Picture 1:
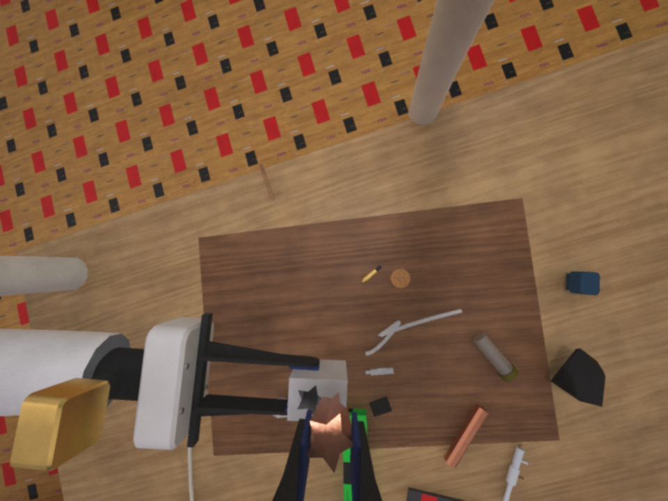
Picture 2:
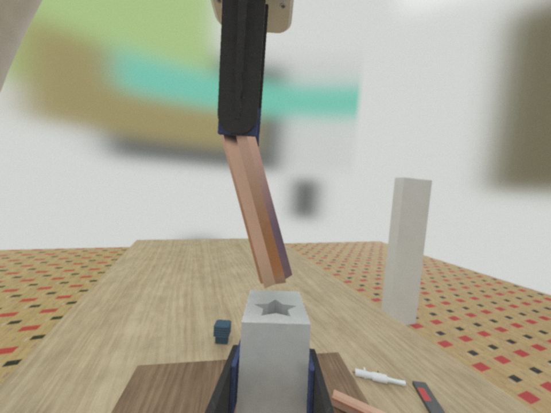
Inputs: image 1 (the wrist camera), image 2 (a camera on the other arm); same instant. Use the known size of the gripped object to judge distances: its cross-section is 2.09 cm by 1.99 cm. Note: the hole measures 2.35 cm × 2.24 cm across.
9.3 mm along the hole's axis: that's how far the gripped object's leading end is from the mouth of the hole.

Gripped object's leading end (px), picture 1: [333, 407]
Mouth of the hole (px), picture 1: [310, 400]
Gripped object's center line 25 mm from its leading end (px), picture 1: [332, 412]
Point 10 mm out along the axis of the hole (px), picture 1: [309, 406]
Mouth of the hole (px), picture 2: [275, 307]
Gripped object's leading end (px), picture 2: [276, 280]
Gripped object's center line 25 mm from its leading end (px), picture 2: [265, 241]
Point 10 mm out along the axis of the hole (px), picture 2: [276, 289]
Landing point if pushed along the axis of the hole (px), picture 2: [275, 296]
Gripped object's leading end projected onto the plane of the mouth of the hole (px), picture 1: [333, 401]

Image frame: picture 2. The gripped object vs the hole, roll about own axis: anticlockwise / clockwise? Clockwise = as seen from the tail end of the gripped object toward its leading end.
Clockwise

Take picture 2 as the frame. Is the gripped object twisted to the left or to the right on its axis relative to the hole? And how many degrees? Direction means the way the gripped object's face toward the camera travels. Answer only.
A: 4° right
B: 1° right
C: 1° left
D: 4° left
D

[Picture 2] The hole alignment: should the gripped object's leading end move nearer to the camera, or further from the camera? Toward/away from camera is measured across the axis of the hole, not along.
Nearer

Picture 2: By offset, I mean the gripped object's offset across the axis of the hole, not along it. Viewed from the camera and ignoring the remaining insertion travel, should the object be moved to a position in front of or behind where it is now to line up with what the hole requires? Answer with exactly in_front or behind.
in_front

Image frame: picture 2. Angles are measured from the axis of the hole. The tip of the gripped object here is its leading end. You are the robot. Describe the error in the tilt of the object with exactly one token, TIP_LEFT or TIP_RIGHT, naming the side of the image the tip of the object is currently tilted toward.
TIP_RIGHT

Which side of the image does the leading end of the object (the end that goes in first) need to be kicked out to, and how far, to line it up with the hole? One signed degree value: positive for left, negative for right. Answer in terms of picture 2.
18°

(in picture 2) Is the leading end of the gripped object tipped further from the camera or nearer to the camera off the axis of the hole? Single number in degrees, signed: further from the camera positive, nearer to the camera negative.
+1

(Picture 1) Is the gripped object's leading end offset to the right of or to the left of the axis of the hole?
Right
